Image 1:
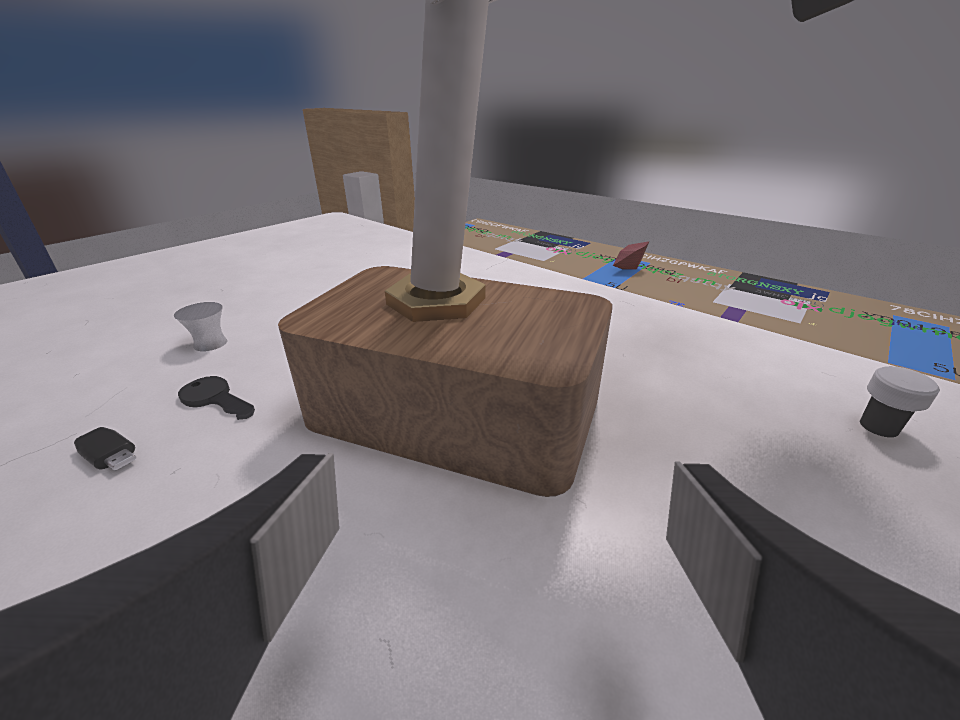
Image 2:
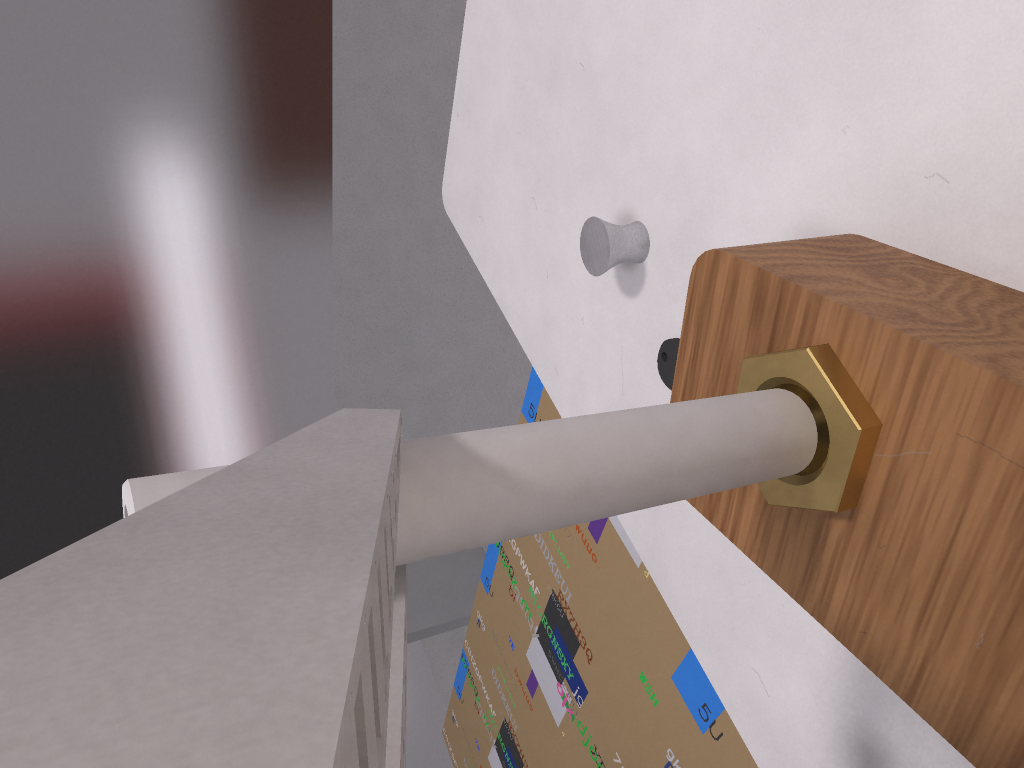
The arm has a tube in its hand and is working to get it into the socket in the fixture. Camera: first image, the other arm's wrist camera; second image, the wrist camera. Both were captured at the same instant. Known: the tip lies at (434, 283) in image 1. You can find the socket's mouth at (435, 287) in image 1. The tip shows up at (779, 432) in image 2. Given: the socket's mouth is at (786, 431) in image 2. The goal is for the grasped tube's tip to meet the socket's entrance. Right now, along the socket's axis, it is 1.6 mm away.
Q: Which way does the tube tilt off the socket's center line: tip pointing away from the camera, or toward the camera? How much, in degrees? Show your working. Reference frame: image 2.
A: Tip at (779, 432)
50 mm back along its center line: (603, 464)
If it were straight, that would be at (586, 478)
The difference has a component of 17.4 px toward the camera
At about 2.38 px/mm, that's 17.4 / 2.38 = 7.3 mm
Its tail end leans asin(7.3 / 50) = 8° that way, so its tip points away from the camera
Answer: Away, 8 deg
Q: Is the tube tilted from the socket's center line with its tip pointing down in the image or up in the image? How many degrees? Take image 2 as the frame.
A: Down, 2 deg
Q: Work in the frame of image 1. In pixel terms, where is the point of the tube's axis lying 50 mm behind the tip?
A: (445, 148)
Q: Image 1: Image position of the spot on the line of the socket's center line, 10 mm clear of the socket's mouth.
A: (434, 263)
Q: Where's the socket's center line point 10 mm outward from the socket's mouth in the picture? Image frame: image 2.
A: (751, 439)
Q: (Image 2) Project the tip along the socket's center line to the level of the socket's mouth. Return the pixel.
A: (785, 430)
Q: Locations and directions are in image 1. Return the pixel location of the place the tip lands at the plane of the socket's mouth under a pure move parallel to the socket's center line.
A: (435, 286)
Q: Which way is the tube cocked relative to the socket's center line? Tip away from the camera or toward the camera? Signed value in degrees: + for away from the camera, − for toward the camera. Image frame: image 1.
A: -4
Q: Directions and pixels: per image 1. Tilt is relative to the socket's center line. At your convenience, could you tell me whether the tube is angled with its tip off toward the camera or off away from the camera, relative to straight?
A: Toward
